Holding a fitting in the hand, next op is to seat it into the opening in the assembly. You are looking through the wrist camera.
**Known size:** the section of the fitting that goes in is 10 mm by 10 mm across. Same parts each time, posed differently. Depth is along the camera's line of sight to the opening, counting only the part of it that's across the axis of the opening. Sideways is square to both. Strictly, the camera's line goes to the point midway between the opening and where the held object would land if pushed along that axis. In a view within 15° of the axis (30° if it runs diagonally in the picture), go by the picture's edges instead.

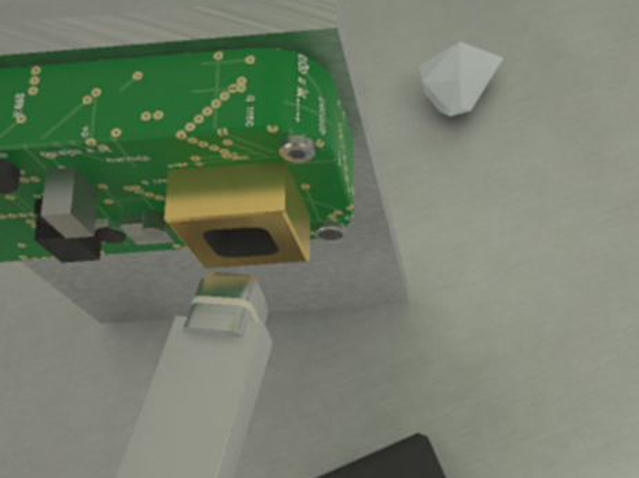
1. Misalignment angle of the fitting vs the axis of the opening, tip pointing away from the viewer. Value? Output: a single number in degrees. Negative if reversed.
10

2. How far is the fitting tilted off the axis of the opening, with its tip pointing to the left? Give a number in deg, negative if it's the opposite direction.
-13

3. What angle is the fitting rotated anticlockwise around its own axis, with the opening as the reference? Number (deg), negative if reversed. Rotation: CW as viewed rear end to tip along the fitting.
2
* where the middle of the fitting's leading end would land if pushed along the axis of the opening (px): (239, 239)
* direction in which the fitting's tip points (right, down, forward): [0.13, -0.83, 0.54]

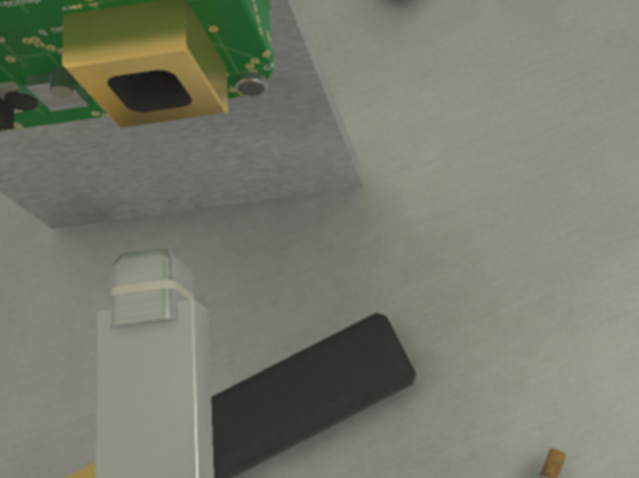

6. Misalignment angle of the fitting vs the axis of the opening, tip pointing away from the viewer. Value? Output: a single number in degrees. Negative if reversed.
0

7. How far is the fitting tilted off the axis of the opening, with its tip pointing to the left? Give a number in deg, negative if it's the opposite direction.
0

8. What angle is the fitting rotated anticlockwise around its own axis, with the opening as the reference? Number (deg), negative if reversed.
0
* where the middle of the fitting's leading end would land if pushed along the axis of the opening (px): (150, 91)
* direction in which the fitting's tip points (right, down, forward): [-0.11, -0.95, 0.28]

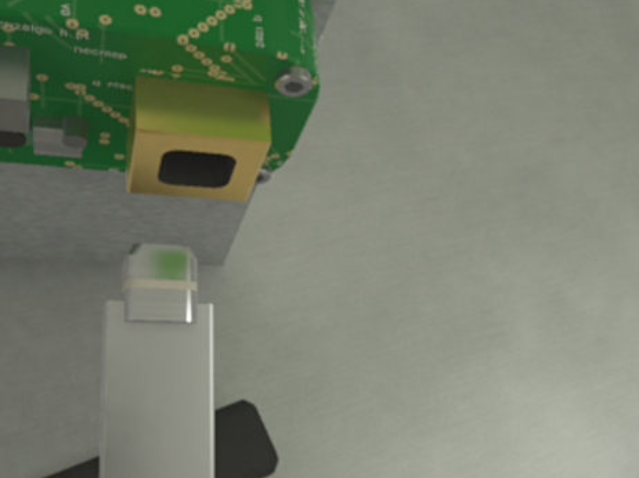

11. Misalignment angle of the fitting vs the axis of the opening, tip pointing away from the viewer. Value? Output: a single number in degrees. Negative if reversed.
-9

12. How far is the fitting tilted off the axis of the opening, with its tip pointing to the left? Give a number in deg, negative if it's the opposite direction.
-2

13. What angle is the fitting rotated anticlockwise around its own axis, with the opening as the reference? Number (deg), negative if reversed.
-1
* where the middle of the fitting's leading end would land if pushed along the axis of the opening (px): (157, 163)
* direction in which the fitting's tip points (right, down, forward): [-0.05, -0.98, 0.18]

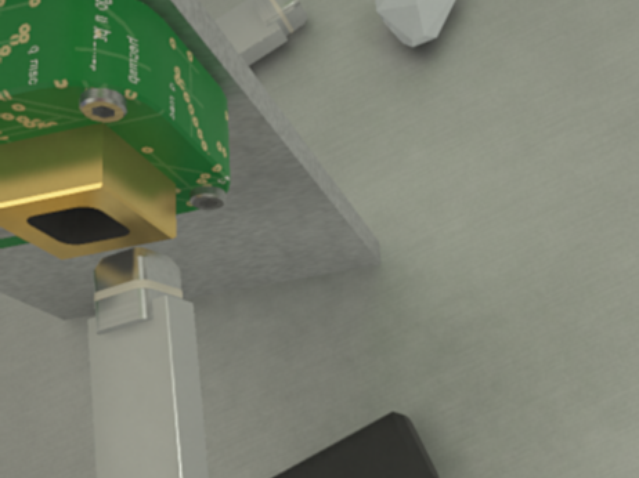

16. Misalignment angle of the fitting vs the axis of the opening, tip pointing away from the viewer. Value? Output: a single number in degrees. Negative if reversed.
-2

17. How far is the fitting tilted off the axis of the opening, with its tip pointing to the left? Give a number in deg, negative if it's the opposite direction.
4

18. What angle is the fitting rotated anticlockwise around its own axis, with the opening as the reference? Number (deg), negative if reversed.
11
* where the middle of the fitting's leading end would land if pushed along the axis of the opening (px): (136, 244)
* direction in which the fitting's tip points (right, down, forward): [-0.16, -0.95, 0.25]

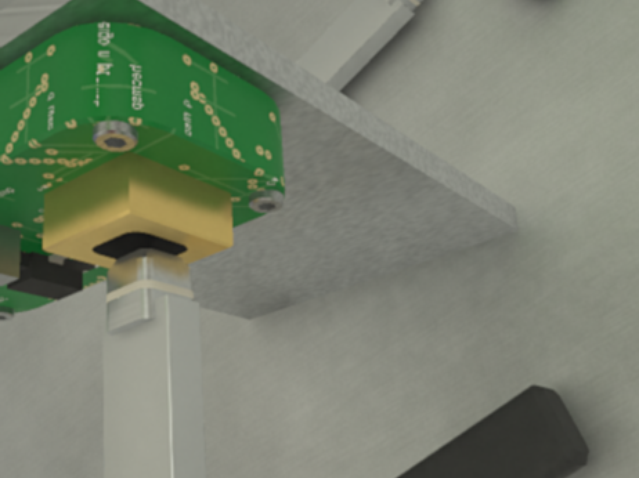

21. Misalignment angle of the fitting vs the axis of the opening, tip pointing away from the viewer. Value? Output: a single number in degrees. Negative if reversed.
1

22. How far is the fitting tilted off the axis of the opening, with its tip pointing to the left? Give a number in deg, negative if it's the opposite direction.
0

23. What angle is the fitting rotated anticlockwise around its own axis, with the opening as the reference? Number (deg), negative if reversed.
1
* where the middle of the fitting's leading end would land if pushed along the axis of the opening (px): (149, 252)
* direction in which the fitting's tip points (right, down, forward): [-0.12, -0.95, 0.29]

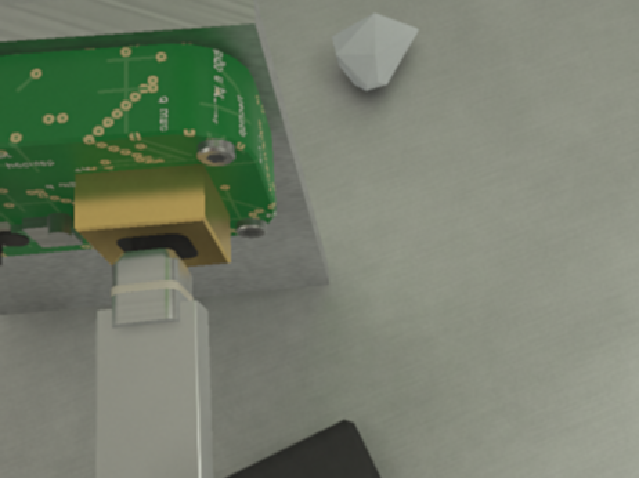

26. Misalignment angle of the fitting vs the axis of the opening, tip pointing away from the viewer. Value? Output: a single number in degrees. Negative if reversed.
0

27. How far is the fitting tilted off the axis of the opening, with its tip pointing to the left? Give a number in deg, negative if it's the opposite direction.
0

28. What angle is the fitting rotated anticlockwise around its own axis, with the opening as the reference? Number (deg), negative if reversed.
3
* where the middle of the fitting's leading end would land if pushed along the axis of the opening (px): (152, 232)
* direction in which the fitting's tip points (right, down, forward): [-0.11, -0.95, 0.28]

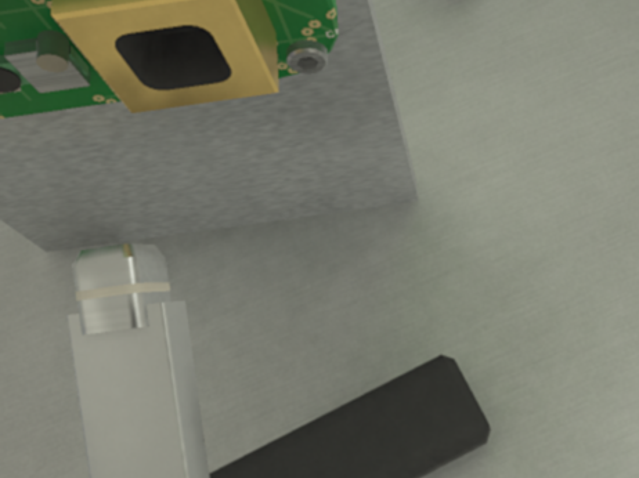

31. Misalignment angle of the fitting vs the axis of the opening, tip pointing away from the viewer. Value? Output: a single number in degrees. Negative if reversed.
-19

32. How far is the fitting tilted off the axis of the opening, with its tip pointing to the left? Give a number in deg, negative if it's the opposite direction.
8

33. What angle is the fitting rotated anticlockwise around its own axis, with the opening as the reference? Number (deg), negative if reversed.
9
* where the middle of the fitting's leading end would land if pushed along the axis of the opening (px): (119, 169)
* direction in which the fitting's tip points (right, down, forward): [-0.13, -0.99, -0.03]
